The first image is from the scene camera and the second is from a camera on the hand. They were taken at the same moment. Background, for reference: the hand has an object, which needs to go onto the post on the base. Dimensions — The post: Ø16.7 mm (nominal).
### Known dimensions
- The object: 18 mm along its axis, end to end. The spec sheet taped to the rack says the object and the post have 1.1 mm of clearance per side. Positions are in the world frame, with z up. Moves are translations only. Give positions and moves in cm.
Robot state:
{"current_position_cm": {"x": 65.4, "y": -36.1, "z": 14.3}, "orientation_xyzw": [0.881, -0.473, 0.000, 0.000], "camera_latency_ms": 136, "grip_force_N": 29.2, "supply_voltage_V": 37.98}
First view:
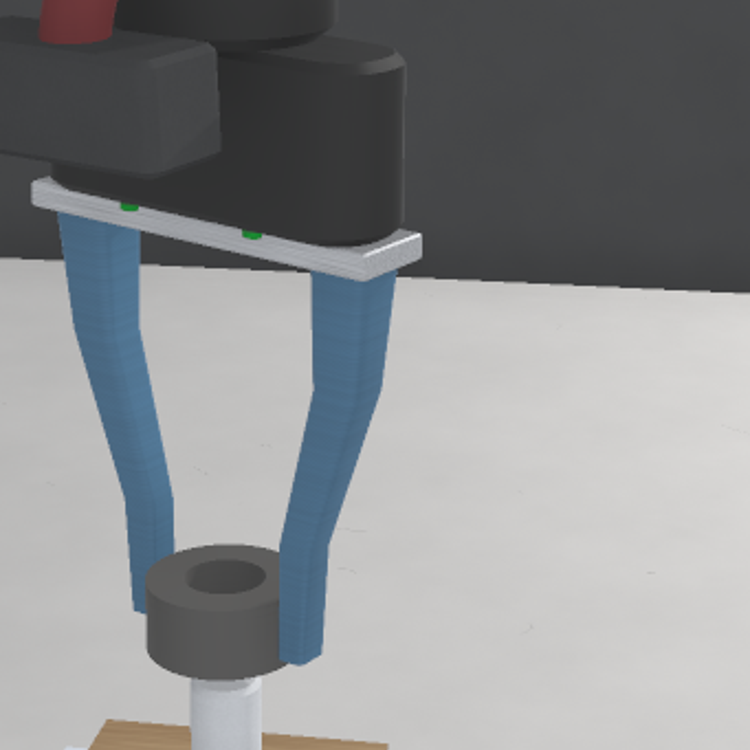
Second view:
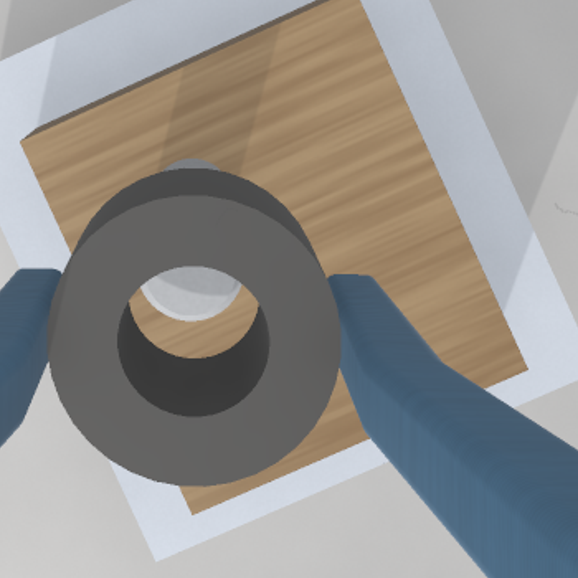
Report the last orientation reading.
[0.881, -0.473, 0.000, 0.000]
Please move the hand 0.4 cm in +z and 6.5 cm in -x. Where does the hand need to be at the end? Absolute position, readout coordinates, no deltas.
{"x": 58.9, "y": -36.1, "z": 14.7}
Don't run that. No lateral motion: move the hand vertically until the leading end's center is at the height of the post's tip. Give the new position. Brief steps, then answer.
Now at {"x": 65.4, "y": -36.1, "z": 14.3}
Move by {"x": 0.0, "y": 0.0, "z": -0.8}
x: 65.4 + 0.0 = 65.4
y: -36.1 + 0.0 = -36.1
z: 14.3 - 0.8 = 13.5
Answer: {"x": 65.4, "y": -36.1, "z": 13.5}
